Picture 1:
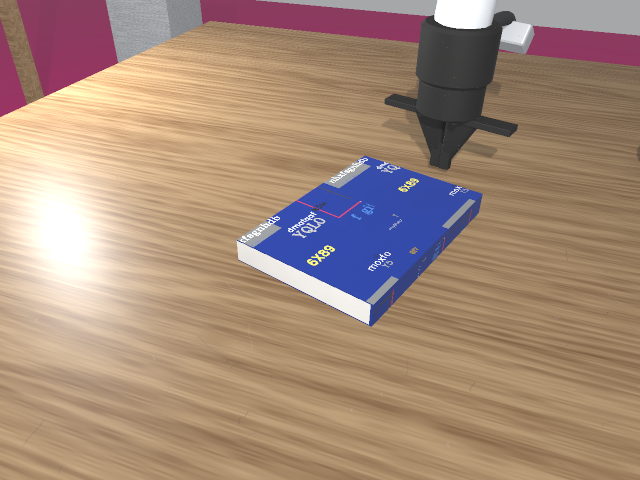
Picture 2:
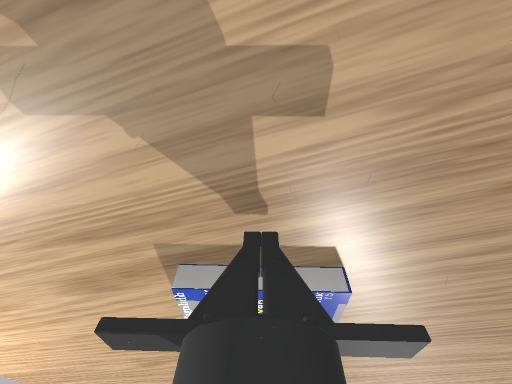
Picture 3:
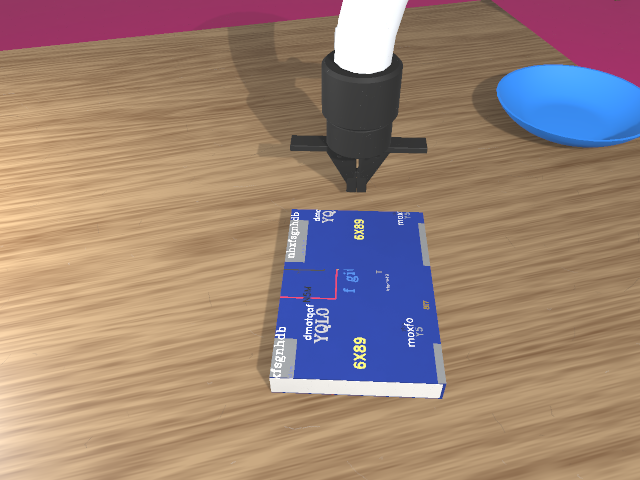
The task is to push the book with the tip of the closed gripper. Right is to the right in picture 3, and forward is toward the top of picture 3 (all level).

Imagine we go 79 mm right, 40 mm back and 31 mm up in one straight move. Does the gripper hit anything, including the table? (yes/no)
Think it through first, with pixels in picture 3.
Path of the gripper's tip: (356, 190) to (446, 190)
Height above the table: 9 mm to 40 mm
Nothing is in the way.
Answer: no
